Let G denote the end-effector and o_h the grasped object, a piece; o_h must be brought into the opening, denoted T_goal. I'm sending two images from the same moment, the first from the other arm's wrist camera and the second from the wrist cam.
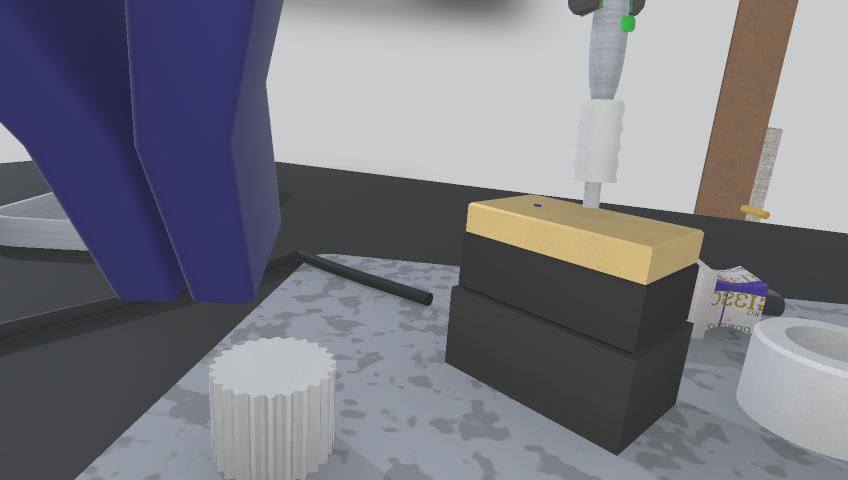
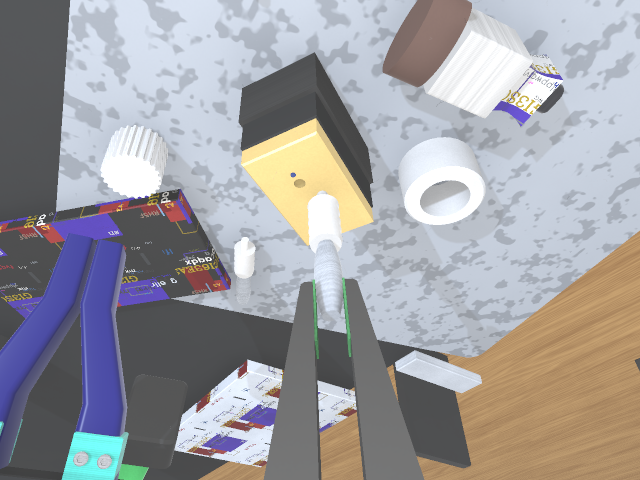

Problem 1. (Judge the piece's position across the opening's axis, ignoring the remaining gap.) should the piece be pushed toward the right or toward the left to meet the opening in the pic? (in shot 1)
toward the left
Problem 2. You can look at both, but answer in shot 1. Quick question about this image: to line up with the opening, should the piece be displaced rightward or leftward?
It should be displaced leftward.
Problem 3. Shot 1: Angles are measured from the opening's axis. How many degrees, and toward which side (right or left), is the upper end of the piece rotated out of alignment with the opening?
3° to the left
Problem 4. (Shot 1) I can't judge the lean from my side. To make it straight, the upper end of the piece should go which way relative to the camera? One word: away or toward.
toward
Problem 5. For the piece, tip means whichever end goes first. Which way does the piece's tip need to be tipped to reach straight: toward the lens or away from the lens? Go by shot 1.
Away from the lens, by 5°.
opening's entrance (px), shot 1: [553, 209]
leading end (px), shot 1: [590, 207]
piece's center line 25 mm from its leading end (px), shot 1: [600, 111]
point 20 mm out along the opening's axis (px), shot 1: [563, 134]
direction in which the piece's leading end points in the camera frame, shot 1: [-0.05, 0.98, 0.18]
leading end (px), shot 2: [322, 194]
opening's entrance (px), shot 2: [299, 183]
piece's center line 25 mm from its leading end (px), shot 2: [325, 239]
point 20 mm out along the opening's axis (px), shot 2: [300, 222]
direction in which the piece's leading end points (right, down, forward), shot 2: [-0.03, -0.69, 0.73]
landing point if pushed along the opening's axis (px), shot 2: [322, 191]
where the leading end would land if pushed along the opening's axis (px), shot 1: [589, 213]
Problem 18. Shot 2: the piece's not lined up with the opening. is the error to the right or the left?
to the right
